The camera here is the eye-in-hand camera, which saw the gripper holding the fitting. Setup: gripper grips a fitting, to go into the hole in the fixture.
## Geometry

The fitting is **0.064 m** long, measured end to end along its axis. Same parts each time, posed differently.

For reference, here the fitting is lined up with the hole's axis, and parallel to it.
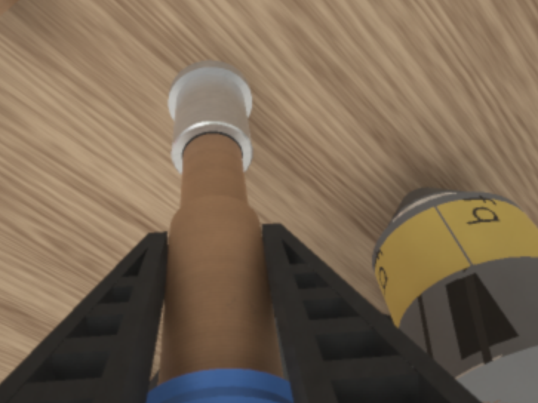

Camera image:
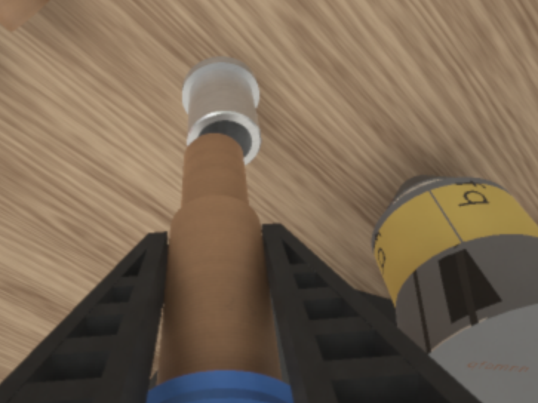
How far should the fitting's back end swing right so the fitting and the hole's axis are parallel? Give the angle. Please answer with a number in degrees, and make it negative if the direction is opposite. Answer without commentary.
1
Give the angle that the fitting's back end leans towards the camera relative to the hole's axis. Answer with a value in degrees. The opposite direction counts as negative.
0
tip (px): (213, 156)

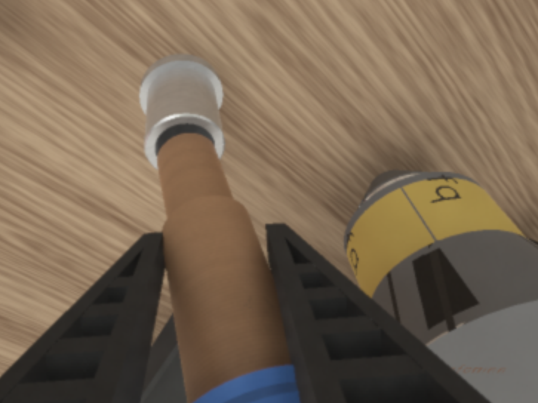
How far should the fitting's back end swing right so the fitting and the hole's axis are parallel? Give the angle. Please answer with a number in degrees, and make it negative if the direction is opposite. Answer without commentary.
-7
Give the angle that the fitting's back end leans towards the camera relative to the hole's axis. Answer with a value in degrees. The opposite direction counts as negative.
-1
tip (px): (186, 156)

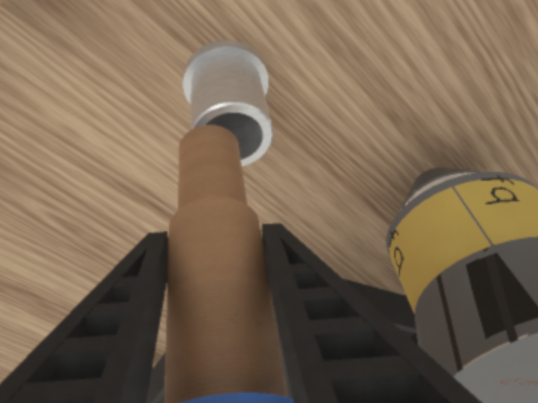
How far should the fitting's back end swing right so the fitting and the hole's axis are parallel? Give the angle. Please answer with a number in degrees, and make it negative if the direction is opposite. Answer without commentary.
-1
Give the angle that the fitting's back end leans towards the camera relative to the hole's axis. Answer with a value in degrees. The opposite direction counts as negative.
-5
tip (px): (208, 146)

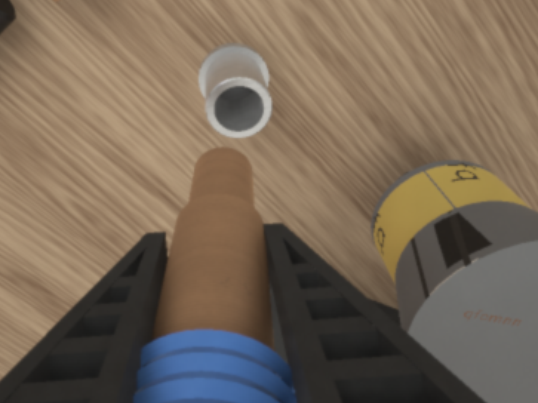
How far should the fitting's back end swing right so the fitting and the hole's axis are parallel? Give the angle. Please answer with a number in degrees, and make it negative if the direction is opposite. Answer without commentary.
4
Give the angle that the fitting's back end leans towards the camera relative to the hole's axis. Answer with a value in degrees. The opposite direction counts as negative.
2
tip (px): (223, 171)
